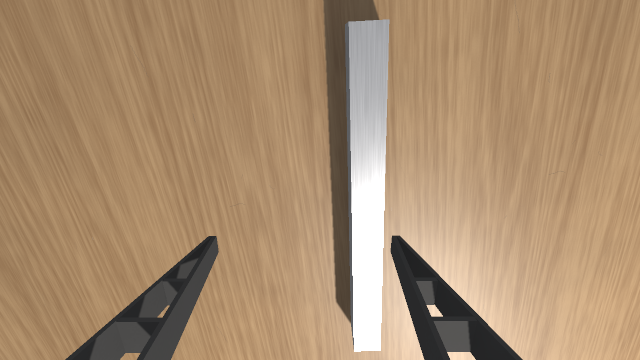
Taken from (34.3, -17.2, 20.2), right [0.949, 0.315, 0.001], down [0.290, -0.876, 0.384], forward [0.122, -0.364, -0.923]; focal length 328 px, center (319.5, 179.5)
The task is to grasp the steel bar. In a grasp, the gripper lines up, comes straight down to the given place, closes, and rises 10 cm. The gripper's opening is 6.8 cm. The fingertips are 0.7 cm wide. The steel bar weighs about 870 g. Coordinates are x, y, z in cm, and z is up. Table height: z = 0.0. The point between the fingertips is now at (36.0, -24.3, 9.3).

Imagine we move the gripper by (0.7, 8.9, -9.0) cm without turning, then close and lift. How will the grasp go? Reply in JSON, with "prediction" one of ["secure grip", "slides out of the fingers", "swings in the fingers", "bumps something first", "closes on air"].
{"prediction": "swings in the fingers"}

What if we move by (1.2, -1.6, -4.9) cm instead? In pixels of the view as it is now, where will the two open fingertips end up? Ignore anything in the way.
(258, 223) and (381, 223)

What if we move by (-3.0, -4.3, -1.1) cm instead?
(140, 288) and (288, 287)
